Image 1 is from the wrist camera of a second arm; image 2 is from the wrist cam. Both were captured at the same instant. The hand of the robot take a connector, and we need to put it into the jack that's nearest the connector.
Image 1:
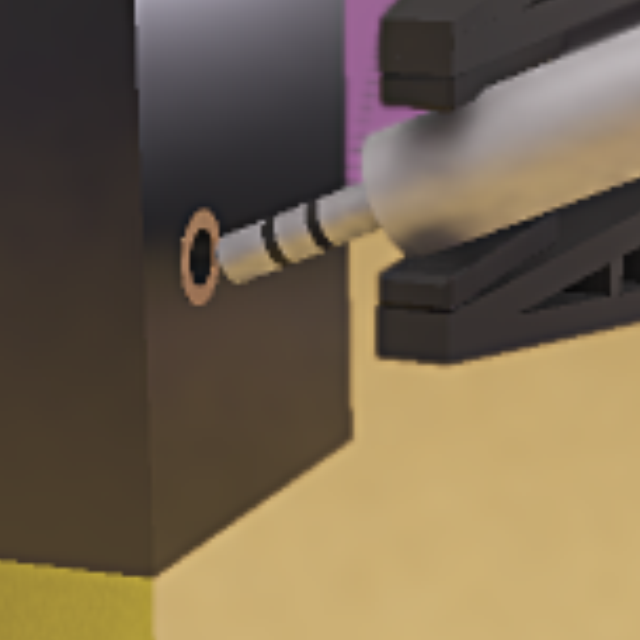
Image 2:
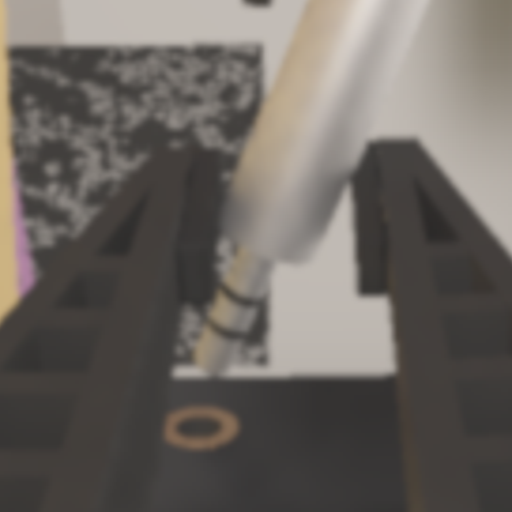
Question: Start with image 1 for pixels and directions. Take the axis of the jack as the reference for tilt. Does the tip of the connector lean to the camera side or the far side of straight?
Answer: It leans to the far side, by 6°.

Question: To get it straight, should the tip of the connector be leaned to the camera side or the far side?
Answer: Lean it 6° to the camera side.

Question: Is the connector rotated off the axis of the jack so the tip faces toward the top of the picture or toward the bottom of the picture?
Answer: Down

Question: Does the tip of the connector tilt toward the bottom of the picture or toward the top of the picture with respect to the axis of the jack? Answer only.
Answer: Down

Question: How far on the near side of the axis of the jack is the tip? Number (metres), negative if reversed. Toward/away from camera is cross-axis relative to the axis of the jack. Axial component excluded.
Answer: 0.0043

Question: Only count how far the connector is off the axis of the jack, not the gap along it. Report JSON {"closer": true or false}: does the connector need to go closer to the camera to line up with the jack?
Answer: {"closer": false}

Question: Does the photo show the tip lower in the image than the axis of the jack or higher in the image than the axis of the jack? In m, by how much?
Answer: 0.0002 m lower
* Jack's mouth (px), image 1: (200, 257)
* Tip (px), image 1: (225, 262)
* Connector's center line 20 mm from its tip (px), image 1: (474, 166)
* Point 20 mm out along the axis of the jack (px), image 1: (466, 275)
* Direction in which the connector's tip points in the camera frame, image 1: [-0.75, 0.31, 0.59]
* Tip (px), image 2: (209, 367)
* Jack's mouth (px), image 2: (198, 427)
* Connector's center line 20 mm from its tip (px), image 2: (292, 176)
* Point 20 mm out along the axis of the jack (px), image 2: (187, 220)
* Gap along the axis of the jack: 0.0038 m
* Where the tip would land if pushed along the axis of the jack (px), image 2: (211, 404)
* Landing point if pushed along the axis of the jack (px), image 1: (176, 259)

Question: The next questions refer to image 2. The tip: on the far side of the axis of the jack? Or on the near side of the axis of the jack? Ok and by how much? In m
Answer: 0.0041 m to the far side
